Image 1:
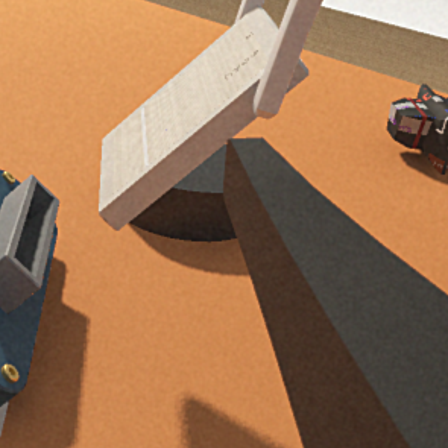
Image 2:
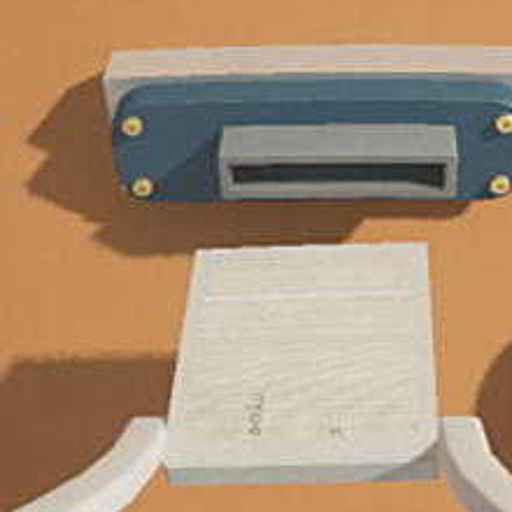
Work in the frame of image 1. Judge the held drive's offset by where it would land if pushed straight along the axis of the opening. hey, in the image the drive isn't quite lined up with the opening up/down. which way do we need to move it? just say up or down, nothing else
up
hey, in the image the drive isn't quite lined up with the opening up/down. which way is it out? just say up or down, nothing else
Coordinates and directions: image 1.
down
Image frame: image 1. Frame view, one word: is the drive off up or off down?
down
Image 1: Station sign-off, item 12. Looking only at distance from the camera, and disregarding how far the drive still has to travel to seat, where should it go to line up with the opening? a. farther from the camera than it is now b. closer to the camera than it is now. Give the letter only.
a
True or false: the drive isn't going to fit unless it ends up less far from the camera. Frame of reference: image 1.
False
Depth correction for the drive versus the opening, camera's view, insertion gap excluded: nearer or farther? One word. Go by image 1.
farther
